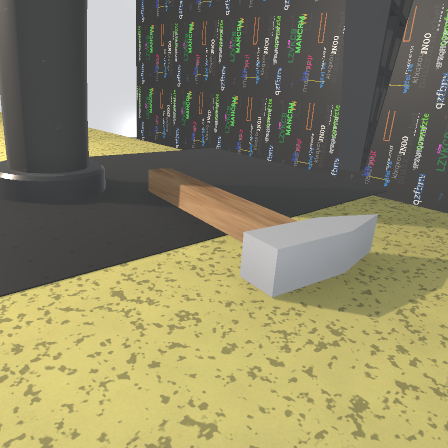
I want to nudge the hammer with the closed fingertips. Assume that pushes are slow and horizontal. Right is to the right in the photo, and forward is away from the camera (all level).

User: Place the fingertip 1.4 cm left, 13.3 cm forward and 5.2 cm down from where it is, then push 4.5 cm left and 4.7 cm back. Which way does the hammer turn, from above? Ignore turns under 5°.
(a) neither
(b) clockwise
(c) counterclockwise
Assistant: c
